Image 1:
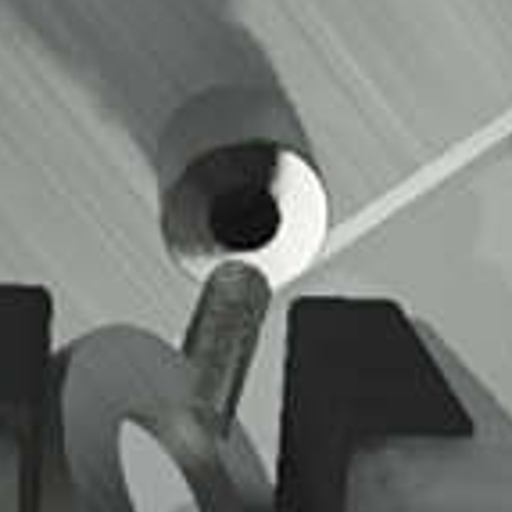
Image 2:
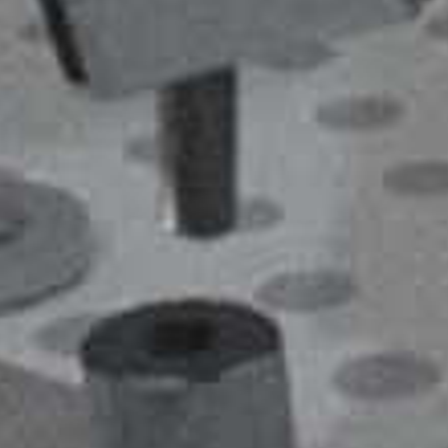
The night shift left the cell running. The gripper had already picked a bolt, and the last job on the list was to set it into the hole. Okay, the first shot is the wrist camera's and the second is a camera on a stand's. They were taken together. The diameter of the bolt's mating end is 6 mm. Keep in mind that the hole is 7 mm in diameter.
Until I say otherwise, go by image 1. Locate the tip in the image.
(239, 287)
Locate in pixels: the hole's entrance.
(245, 219)
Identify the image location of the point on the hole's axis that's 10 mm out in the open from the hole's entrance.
(254, 262)
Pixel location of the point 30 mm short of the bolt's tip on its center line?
(166, 495)
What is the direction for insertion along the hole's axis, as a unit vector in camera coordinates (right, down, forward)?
[0.03, -0.39, 0.92]
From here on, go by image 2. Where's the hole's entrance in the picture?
(180, 337)
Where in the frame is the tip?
(198, 221)
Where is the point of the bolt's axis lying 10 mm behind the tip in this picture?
(198, 107)
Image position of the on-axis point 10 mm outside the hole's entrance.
(162, 216)
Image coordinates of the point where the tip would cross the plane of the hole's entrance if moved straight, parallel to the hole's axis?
(214, 339)
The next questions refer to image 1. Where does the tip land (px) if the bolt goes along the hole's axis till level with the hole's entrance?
(231, 243)
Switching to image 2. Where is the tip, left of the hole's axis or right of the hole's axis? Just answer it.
right
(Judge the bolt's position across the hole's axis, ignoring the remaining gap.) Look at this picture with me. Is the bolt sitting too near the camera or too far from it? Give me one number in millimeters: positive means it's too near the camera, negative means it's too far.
+1 mm
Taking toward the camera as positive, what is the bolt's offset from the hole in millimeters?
1 mm
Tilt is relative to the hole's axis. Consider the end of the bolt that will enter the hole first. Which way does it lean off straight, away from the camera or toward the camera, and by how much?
Away from the camera, 13°
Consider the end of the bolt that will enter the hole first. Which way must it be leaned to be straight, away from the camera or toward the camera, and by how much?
Toward the camera, 13°
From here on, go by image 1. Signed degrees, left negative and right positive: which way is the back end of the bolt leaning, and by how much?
-15°
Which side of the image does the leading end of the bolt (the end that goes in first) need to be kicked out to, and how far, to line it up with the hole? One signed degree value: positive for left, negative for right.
15°
